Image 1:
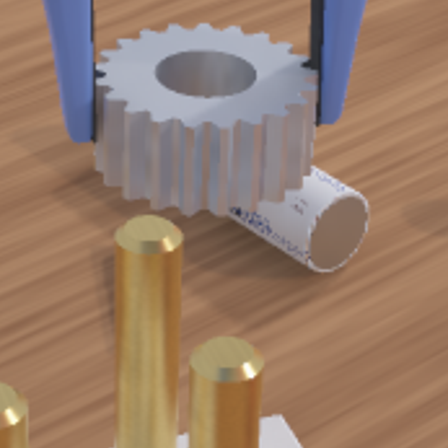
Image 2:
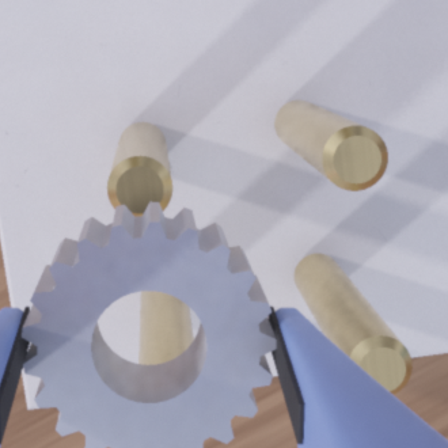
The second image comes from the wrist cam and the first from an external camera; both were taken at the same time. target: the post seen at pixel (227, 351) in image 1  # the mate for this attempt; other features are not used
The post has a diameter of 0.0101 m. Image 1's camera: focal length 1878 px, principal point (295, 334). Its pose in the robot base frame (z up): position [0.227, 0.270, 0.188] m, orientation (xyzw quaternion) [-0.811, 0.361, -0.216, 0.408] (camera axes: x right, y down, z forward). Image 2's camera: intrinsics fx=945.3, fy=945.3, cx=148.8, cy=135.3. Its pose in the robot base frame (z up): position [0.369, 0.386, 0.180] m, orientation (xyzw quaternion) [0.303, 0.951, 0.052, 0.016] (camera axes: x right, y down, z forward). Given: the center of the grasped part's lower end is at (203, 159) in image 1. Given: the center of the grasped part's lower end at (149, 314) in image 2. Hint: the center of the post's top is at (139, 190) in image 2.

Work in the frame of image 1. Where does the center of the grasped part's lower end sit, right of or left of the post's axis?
left
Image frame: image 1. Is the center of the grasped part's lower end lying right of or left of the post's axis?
left
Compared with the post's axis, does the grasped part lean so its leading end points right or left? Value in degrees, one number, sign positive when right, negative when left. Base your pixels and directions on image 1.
0
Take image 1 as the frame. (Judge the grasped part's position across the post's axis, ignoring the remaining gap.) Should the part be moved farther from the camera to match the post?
No
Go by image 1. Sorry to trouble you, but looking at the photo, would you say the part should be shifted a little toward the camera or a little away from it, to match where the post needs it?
toward
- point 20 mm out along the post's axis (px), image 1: (232, 226)
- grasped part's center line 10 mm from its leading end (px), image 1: (205, 92)
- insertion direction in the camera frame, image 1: [-0.06, 0.82, 0.57]
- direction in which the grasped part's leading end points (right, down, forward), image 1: [-0.06, 0.82, 0.57]
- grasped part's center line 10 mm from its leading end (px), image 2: (148, 339)
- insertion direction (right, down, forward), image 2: [0.00, -0.11, 0.99]
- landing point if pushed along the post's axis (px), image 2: (149, 269)
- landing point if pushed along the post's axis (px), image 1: (198, 302)
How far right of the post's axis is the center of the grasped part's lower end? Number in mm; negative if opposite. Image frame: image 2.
1.4
